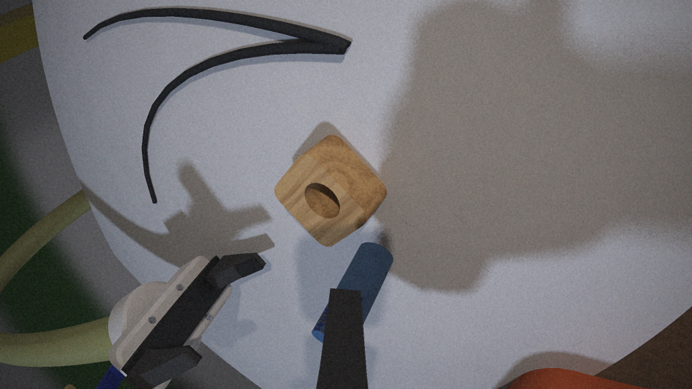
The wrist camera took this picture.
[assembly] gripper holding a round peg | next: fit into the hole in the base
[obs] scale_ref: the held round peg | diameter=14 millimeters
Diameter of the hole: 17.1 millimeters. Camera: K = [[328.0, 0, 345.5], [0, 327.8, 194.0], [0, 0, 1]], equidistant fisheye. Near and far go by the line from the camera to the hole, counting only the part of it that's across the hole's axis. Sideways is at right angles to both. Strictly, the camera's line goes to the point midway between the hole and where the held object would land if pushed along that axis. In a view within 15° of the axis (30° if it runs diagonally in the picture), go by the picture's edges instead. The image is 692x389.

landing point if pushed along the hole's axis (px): (382,244)

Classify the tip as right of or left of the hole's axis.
right

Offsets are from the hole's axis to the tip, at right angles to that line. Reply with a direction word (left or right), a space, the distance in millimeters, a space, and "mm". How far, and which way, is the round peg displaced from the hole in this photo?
right 29.7 mm
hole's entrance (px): (321,201)
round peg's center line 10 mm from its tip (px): (365,275)

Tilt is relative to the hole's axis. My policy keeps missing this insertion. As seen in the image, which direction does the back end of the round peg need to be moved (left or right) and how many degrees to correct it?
Left, 8 degrees

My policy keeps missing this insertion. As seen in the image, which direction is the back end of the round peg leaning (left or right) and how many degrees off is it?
Right, 8 degrees

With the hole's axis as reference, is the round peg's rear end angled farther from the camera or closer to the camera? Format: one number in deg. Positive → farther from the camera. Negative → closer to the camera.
6
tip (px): (376,254)
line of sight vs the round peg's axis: 58 degrees
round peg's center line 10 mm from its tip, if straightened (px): (364,271)
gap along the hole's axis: 6.1 mm
